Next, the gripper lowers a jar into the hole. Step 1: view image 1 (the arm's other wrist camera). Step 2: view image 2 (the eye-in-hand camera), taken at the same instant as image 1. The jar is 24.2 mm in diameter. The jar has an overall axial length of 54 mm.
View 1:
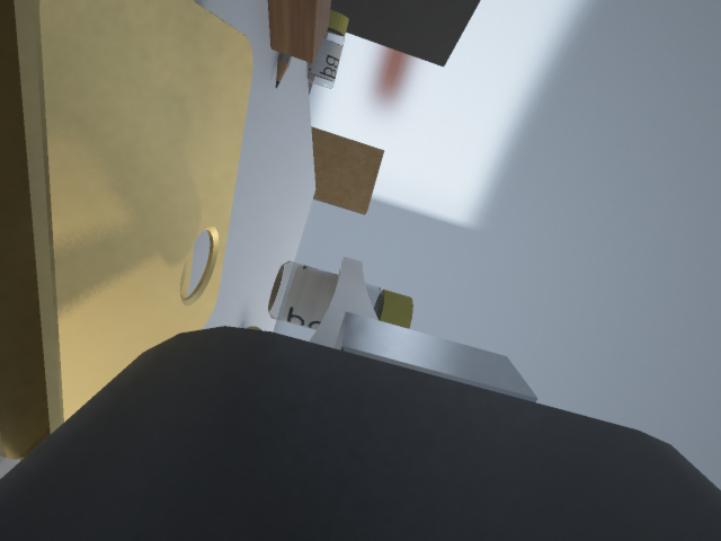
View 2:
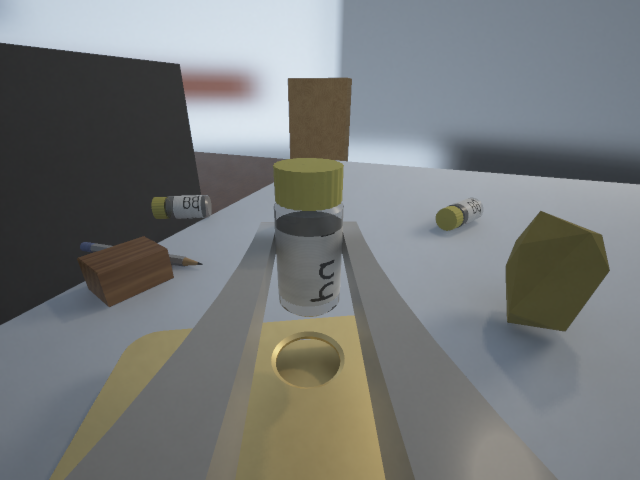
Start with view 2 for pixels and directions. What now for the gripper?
It's lined up and straight, so slide it straight in.
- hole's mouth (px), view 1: (201, 266)
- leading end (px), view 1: (276, 287)
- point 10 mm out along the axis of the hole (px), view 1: (226, 273)
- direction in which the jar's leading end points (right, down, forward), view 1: [-0.96, -0.28, -0.09]
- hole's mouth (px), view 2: (308, 357)
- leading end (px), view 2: (309, 300)
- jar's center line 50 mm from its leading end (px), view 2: (308, 177)
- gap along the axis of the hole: 30.1 mm
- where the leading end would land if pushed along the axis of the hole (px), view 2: (309, 355)
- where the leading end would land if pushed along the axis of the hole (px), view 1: (201, 267)
